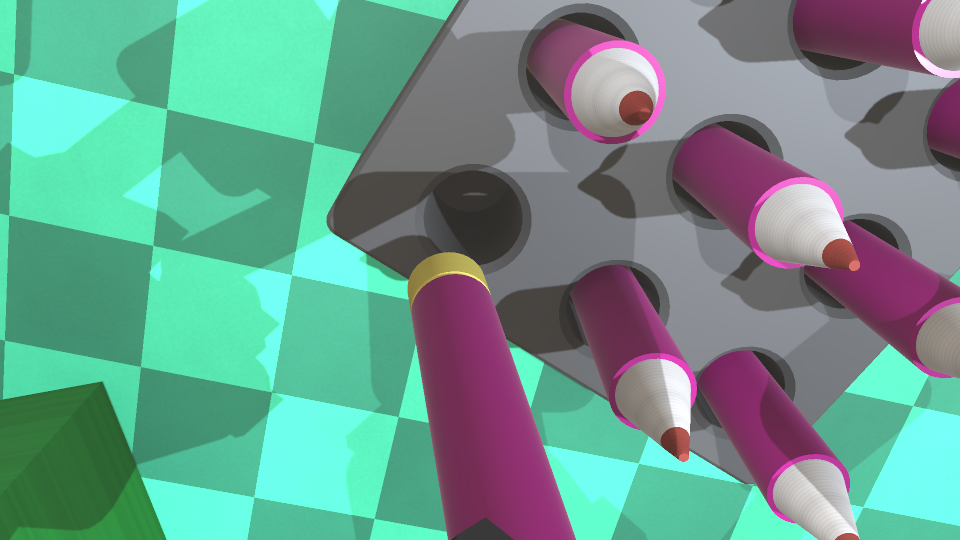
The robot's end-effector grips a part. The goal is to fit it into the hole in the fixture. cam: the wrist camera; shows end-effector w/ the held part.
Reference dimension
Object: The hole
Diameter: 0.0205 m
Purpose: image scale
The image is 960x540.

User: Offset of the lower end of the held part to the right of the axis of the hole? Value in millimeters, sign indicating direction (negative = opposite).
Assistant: -5.6
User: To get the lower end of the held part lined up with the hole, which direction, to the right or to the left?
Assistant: Right
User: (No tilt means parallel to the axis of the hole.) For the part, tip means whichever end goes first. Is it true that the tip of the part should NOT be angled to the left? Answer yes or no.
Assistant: yes
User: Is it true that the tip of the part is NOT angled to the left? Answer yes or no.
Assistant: no
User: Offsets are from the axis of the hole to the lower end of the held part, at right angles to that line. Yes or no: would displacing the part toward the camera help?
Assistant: Yes
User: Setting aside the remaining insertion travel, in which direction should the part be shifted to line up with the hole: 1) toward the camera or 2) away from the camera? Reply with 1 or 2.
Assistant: 1
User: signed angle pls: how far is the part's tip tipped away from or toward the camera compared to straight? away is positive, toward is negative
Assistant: -8.2°
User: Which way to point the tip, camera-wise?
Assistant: Away from the camera.
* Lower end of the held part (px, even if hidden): [445, 284]
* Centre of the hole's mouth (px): [473, 221]
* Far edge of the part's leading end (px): [445, 313]
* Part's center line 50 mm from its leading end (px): [490, 460]
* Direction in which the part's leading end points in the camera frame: [-0.16, -0.47, 0.87]
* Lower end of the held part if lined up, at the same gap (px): [474, 237]
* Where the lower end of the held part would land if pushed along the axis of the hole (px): [446, 265]
